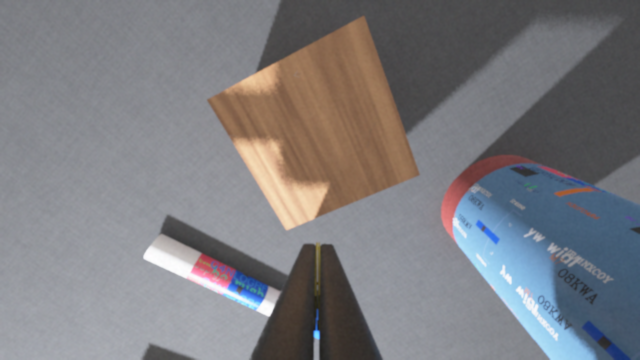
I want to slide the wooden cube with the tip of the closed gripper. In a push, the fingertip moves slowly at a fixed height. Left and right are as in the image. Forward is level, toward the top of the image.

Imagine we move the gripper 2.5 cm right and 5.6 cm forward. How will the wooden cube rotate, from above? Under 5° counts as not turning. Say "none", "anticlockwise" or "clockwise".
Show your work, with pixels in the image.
The push goes from (317, 258) to (383, 136).
In the image, it goes mostly up.
The center of mass is at (319, 125). Projected to the push's height, it's at (319, 132).
The push's line passes right of the center of mass.
Pushing up, right of the center of mass, turns it counterclockwise.
Answer: anticlockwise

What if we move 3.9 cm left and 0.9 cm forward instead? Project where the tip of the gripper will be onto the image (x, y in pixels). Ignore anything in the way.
(229, 240)

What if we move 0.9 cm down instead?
(318, 246)

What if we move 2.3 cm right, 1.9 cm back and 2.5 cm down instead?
(359, 256)

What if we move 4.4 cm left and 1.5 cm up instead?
(207, 282)
